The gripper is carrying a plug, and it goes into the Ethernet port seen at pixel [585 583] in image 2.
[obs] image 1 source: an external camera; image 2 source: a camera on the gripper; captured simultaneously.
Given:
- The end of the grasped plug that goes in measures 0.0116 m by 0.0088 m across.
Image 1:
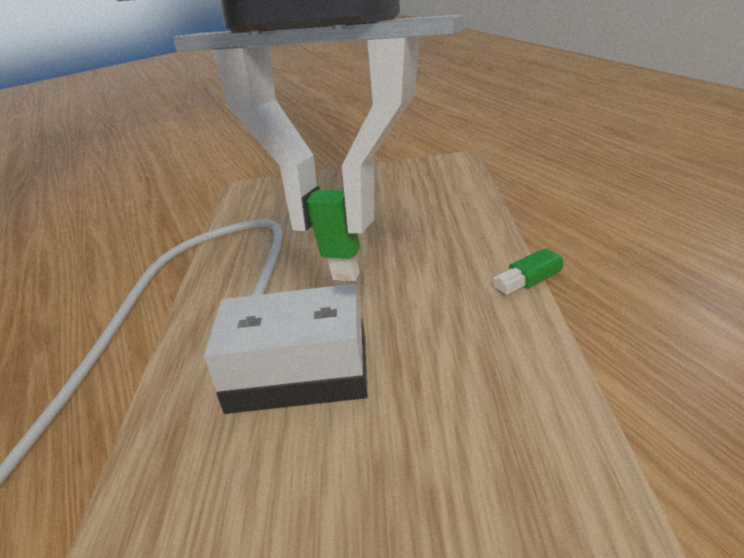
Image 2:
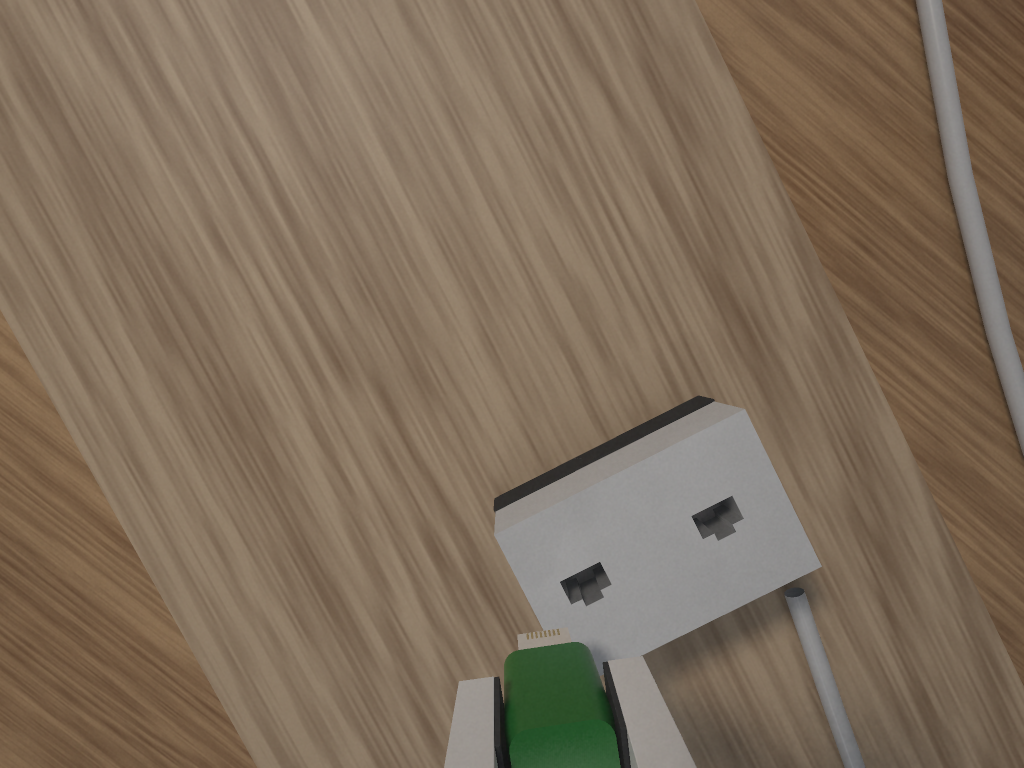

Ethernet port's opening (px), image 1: [325, 313]
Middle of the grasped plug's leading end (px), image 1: [346, 276]
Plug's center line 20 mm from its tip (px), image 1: [338, 242]
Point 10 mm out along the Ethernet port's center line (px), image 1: [321, 297]
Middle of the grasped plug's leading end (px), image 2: [544, 644]
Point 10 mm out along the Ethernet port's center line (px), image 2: [591, 598]
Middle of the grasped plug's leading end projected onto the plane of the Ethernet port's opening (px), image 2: [539, 606]
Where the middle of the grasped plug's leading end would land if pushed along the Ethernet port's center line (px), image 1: [352, 310]
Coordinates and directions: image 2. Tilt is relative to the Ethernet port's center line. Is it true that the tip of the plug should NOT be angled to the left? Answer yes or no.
yes
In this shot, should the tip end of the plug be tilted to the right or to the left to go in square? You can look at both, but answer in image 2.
It should be tilted to the right.
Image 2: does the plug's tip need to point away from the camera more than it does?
no
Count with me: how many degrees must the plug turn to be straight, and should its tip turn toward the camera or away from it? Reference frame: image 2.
5 degrees, toward the camera.
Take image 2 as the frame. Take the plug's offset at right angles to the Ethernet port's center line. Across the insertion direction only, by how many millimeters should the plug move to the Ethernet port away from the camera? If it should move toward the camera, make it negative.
-3.4 mm
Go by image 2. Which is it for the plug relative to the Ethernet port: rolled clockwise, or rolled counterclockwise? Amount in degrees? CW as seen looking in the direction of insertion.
19° clockwise
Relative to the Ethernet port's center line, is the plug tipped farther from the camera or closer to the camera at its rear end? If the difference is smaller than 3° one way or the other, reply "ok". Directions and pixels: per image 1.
Closer
